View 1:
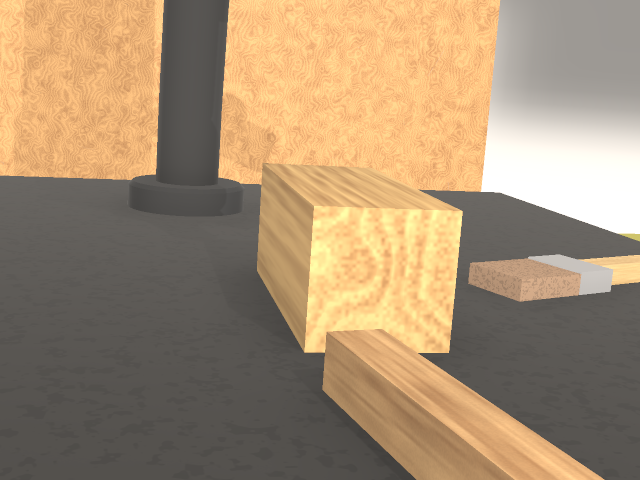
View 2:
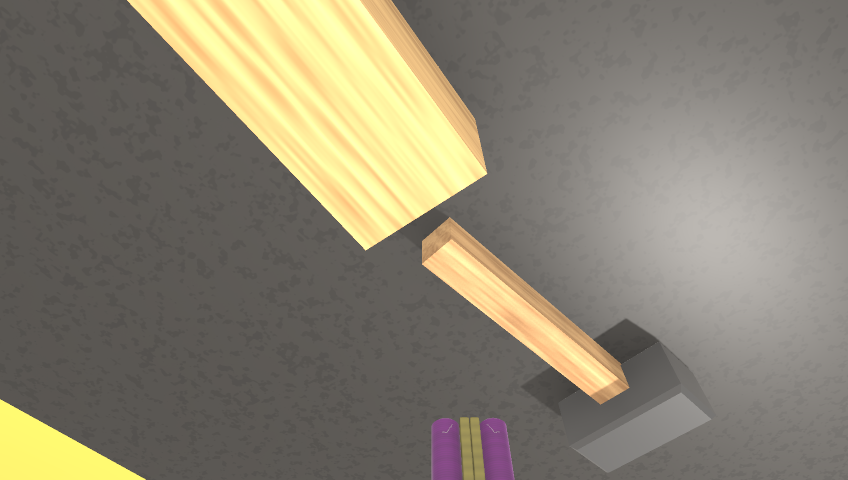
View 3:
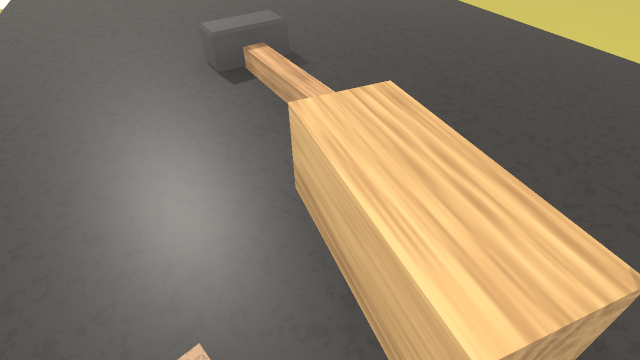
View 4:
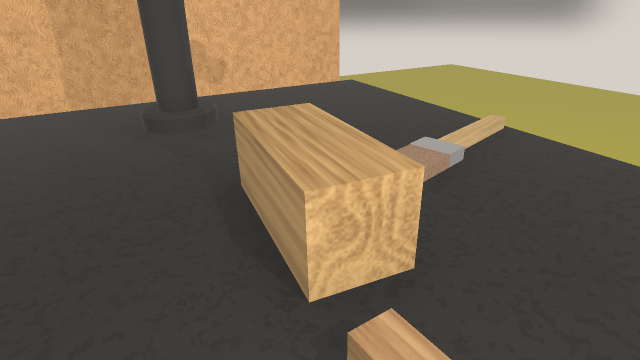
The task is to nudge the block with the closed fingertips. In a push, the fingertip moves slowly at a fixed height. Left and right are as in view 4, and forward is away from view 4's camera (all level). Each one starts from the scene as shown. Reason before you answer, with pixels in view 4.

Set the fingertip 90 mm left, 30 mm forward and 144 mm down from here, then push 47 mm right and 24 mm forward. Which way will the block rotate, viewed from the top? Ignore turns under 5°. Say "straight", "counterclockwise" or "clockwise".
Center of mass: [309, 178]
Path: [220, 212] to [305, 191]
Looking along the push, its line passes 11 mm right of the center of mass.
Pushing on the right turns it counterclockwise.
Answer: counterclockwise

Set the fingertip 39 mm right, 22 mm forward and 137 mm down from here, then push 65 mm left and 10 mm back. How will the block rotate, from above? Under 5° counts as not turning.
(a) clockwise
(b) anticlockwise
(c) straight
Center of mass: [309, 178]
Path: [455, 204] to [335, 216]
Looking along the push, its line passes 56 mm left of the center of mass.
Pushing on the left turns it clockwise.
Answer: a

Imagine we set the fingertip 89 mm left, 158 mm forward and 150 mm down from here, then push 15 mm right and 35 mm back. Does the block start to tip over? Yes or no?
Center of mass: [309, 178]
Path: [257, 146] to [269, 160]
The push is 21 mm up, and the edge of the base is 74 mm past the center of mass.
Tipping takes table friction over about 3.5, and most tables have less.
Answer: No
